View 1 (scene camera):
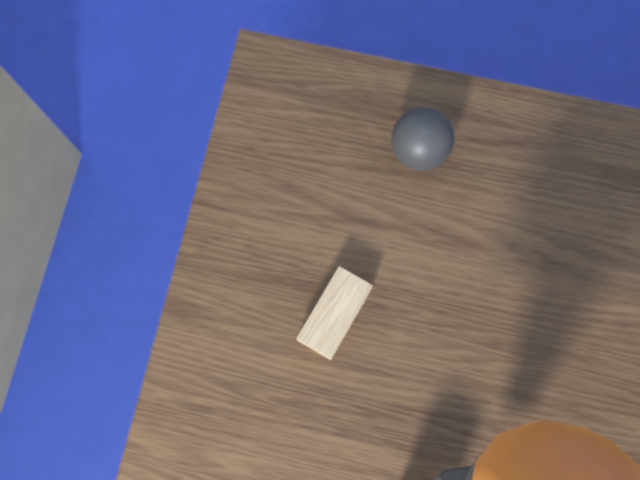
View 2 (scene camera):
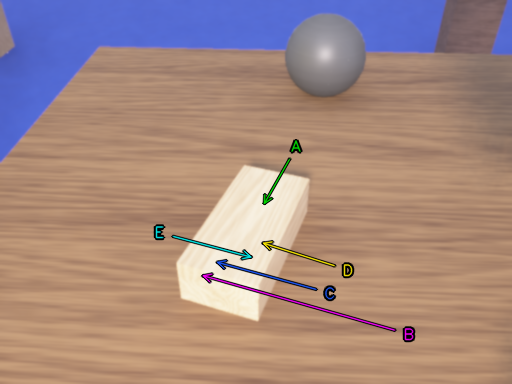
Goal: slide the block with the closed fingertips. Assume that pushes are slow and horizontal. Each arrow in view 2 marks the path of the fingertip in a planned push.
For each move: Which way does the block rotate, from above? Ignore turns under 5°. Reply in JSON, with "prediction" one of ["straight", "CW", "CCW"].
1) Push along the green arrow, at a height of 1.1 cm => {"prediction": "straight"}
